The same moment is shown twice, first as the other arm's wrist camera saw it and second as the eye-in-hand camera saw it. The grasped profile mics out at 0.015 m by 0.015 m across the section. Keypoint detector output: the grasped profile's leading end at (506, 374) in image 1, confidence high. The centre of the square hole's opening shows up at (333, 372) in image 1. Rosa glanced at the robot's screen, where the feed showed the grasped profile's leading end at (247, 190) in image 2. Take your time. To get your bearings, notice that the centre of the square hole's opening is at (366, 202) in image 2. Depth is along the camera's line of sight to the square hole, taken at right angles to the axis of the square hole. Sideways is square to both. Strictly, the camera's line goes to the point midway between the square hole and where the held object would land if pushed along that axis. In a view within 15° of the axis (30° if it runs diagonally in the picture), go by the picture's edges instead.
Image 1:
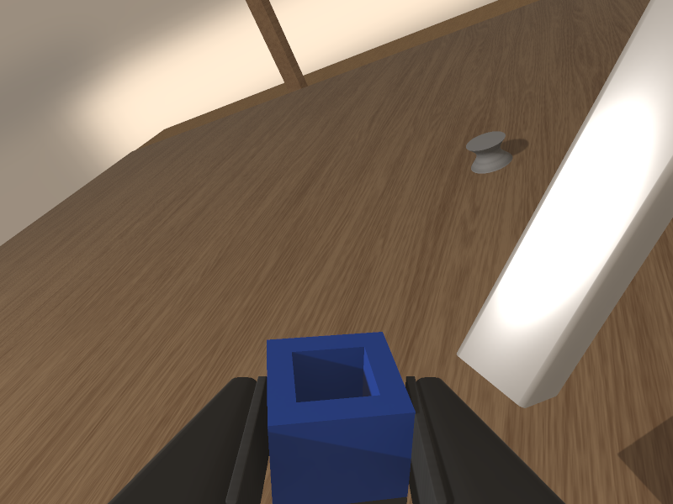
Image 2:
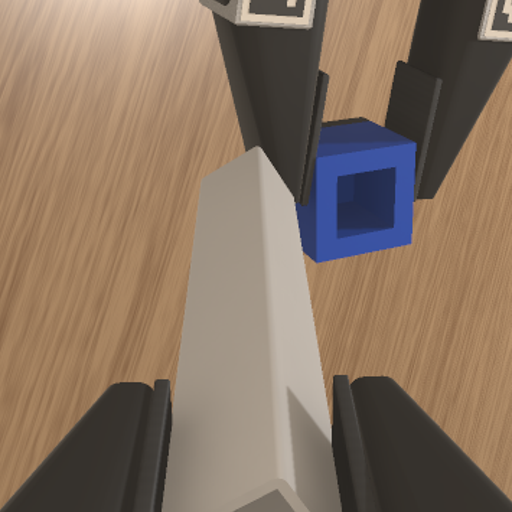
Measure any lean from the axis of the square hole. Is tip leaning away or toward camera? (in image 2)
away
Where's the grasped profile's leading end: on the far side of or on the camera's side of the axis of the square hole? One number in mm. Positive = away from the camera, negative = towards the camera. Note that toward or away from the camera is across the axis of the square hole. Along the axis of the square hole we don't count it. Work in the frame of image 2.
-30
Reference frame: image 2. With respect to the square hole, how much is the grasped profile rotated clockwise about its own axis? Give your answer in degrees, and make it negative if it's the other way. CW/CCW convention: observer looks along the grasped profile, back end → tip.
-31
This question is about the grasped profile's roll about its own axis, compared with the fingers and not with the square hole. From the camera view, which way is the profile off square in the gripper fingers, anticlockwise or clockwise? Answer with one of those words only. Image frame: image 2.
anticlockwise
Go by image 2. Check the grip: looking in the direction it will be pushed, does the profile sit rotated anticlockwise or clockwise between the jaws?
It sits rotated anticlockwise between the jaws.
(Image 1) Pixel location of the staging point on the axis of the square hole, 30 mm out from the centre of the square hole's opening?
(334, 230)
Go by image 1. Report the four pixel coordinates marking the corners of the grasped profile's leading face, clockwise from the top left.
(454, 353), (493, 346), (558, 395), (522, 409)
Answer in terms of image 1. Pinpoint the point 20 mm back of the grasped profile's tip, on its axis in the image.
(562, 281)
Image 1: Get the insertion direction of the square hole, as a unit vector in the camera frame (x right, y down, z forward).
[-0.01, 0.92, 0.40]
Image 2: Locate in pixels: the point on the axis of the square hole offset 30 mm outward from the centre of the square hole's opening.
(440, 251)
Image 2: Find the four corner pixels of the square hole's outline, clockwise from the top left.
(337, 176), (396, 166), (393, 227), (336, 239)
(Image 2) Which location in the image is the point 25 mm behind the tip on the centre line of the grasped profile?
(248, 240)
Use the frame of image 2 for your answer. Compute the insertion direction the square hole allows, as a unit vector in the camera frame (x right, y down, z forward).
[-0.38, -0.29, 0.88]
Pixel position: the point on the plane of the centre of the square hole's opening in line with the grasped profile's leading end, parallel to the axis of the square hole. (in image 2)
(241, 185)
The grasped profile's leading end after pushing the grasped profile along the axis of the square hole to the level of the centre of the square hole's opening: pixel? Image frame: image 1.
(503, 390)
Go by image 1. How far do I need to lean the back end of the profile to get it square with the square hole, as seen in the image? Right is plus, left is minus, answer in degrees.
-20°
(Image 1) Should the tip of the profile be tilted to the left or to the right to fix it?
The tip should be tilted to the right.
